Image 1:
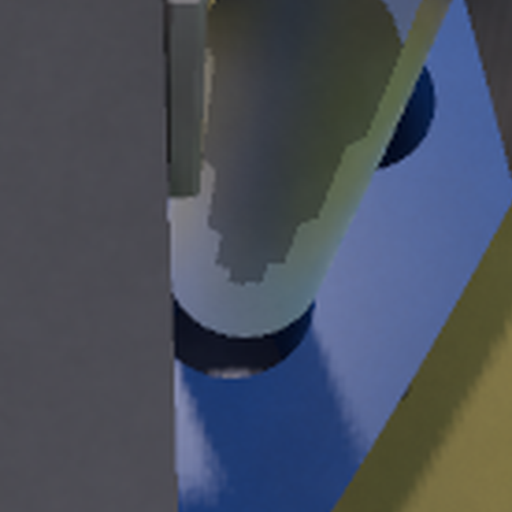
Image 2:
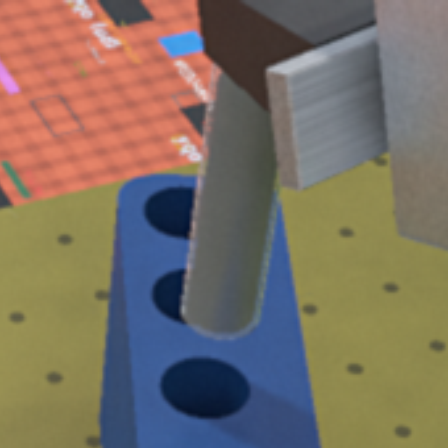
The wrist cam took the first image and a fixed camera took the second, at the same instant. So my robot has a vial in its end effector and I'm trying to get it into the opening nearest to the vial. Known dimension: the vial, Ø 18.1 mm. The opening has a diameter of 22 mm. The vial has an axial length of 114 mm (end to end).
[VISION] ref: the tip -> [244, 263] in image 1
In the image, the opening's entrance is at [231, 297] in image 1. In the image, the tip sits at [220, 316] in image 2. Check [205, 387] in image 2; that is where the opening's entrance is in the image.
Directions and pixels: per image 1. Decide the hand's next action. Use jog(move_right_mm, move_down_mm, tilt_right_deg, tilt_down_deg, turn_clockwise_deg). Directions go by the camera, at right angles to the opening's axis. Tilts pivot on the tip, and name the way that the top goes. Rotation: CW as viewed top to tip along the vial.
jog(-0.2, -1.6, 0, 0, 0)
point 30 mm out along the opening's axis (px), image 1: [246, 235]
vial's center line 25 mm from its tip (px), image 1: [262, 200]
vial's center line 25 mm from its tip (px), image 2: [232, 231]
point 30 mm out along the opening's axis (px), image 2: [218, 292]
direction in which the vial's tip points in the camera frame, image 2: [-0.04, 0.65, 0.76]
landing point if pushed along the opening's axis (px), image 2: [209, 391]
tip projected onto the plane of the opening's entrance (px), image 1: [233, 309]
